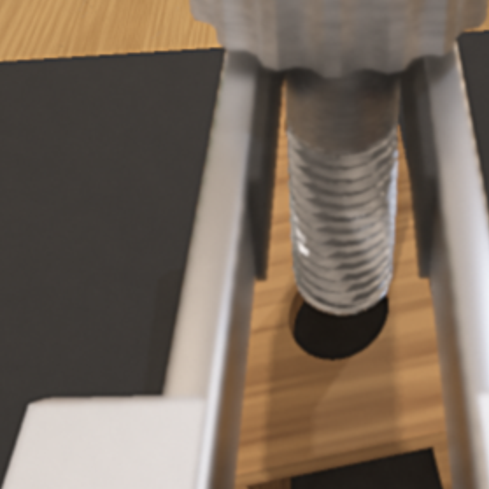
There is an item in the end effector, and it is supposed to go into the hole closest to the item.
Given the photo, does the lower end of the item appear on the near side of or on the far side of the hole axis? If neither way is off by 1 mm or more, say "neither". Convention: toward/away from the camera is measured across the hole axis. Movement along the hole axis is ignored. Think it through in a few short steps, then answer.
Lower end at (342, 270), hole at (338, 309)
Gap along the axis ≈ 6.5 mm
Pushed straight in, it lands at (348, 291)
Its miss has a component of 13.7 px to the far side
Scale that way ≈ 4.49 px/mm
Offset = 13.7 / 4.49 = 3.1 mm
Answer: far side
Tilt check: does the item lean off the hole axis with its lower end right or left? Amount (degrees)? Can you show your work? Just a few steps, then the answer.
Lower end at (342, 270)
50 mm back along its center line: (342, 77)
If it were straight, that would be at (287, 82)
The difference has a component of 53.0 px right
At about 5.99 px/mm, that's 53.0 / 5.99 = 8.8 mm
Its back end leans asin(8.8 / 50) = 10° that way, so its lower end points left
Answer: 10° left
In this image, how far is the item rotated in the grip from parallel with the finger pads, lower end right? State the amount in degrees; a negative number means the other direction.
0
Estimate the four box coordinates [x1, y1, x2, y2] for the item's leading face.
[297, 231, 388, 313]
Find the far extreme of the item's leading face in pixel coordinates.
(331, 233)
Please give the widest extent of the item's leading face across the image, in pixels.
92
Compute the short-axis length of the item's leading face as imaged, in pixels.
81
